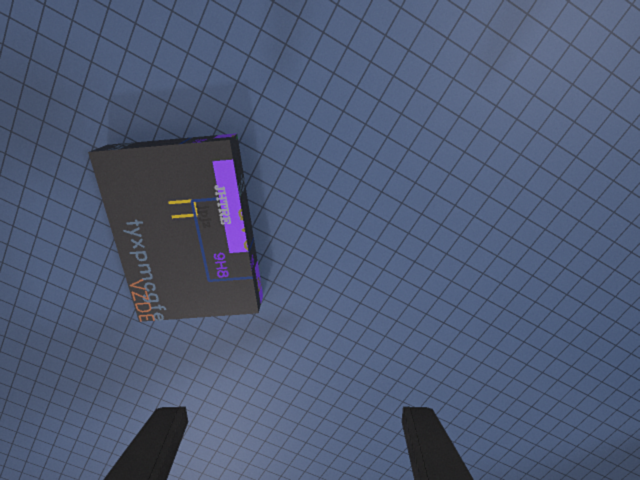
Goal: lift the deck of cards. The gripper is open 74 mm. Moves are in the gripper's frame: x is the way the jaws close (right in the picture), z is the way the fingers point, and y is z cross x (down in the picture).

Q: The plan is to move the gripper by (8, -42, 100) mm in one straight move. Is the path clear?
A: No.

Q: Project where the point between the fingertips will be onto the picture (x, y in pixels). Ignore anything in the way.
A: (318, 205)

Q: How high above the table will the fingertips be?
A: -16 mm

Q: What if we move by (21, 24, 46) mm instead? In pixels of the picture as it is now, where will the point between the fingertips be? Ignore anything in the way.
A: (347, 376)

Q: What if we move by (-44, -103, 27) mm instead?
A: (146, 91)
